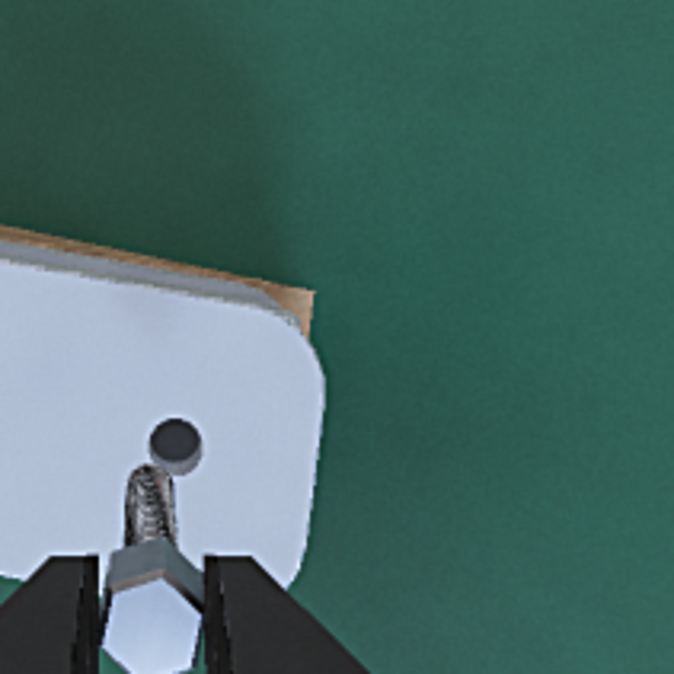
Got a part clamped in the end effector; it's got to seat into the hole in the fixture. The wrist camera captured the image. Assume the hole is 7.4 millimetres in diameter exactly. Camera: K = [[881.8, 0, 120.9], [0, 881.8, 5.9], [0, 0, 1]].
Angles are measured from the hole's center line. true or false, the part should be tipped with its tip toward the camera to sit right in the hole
false
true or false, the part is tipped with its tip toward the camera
true
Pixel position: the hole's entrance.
(175, 447)
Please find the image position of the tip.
(150, 486)
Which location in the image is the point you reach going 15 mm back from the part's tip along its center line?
(151, 557)
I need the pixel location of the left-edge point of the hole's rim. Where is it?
(148, 448)
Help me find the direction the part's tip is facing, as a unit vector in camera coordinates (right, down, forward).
[0.03, 0.06, 1.00]
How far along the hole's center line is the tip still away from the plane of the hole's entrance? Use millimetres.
12.6 mm
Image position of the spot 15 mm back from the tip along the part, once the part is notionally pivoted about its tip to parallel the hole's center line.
(150, 542)
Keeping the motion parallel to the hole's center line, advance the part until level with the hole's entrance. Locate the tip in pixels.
(149, 450)
